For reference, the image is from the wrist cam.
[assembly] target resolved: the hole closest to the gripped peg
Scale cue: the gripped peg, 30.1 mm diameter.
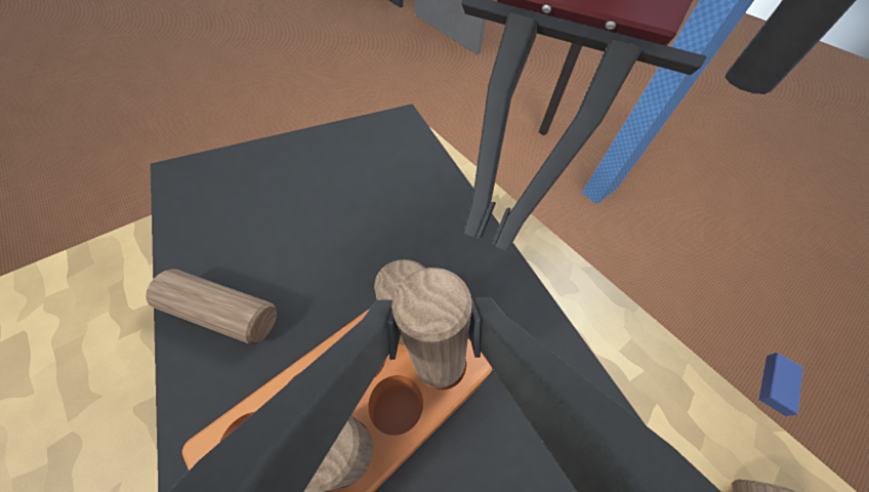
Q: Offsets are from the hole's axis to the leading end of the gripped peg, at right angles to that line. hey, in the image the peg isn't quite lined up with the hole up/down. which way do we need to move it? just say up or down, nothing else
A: up

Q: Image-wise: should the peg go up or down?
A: Up

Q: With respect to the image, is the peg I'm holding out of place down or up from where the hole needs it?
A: down

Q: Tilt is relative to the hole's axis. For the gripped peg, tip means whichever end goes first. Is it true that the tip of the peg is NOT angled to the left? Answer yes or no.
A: yes

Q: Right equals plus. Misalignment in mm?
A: -1.8 mm

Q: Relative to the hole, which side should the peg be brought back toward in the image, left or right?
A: Right
